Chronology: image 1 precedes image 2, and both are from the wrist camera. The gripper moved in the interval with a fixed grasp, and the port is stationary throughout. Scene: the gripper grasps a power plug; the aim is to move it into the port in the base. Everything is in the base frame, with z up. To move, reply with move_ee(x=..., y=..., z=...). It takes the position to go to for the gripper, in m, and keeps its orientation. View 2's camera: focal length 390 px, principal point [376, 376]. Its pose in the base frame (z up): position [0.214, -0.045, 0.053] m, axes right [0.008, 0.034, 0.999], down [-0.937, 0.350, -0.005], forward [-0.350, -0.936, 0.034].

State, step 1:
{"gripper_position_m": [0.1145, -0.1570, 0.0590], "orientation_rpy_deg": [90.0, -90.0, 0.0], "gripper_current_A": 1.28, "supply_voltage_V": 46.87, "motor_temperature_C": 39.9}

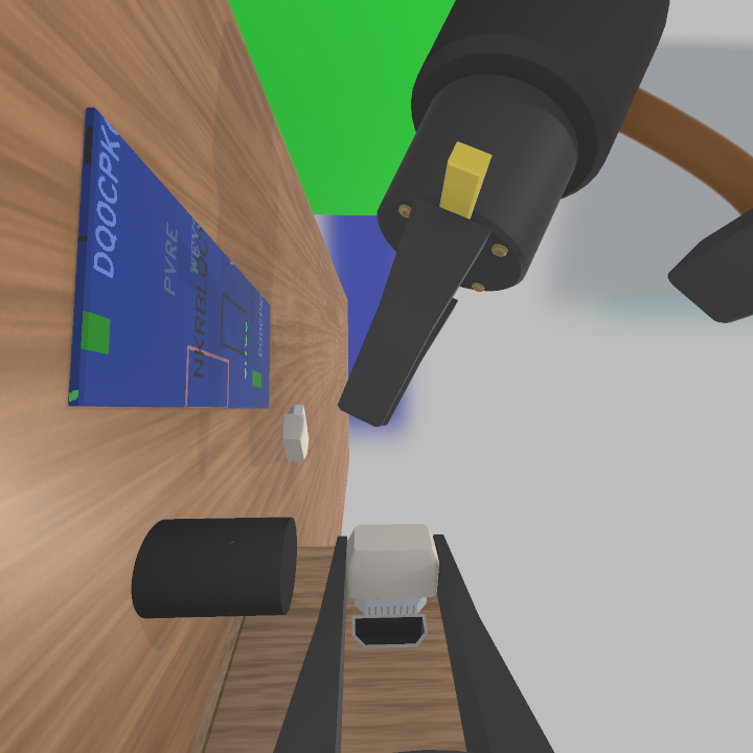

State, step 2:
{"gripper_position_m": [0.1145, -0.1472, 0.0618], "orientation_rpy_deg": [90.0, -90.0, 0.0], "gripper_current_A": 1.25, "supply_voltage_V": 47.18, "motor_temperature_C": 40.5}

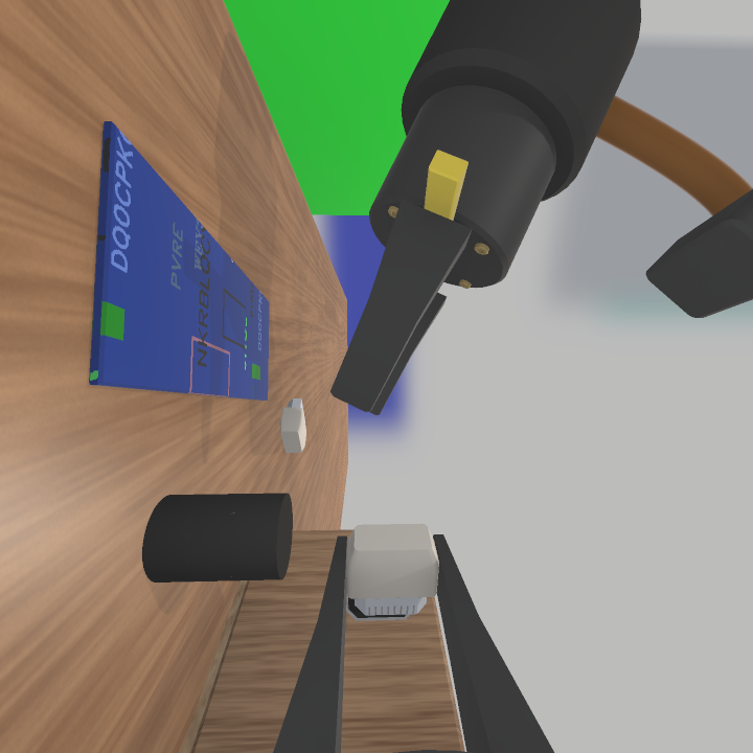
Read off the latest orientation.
[90.0, -90.0, 0.0]

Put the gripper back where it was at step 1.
move_ee(x=0.1145, y=-0.1570, z=0.0590)
